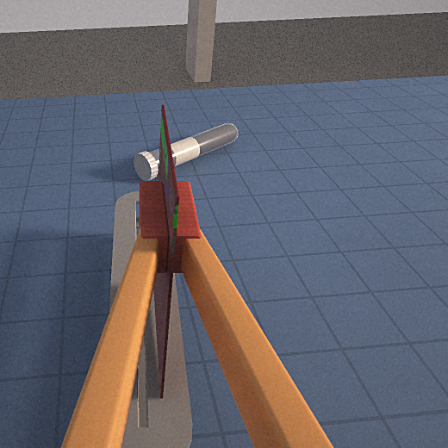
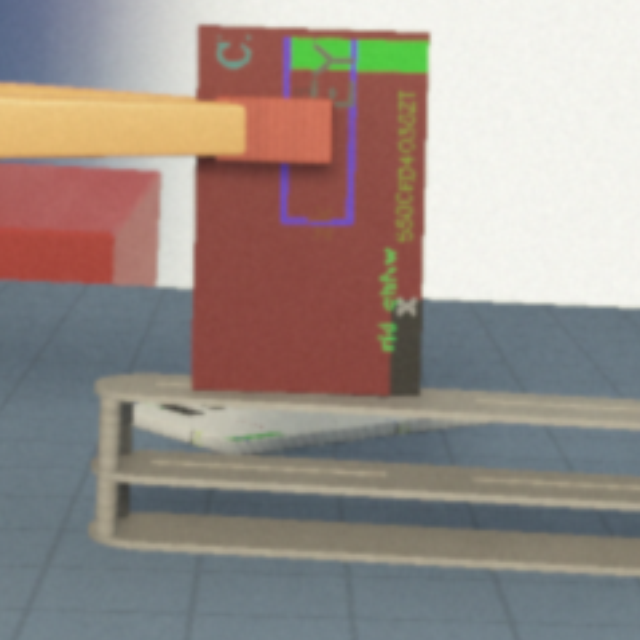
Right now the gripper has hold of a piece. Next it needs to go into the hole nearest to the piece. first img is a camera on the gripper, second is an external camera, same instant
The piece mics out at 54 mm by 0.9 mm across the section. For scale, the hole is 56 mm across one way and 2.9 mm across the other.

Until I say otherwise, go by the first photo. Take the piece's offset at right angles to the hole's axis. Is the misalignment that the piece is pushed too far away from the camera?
Yes
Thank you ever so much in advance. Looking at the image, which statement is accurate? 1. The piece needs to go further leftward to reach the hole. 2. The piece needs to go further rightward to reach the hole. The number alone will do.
1
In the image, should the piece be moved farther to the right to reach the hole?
No
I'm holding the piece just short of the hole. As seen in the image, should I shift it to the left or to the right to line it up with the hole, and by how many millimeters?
To the left, 6.2 mm
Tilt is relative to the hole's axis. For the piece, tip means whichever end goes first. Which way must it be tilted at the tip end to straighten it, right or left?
right
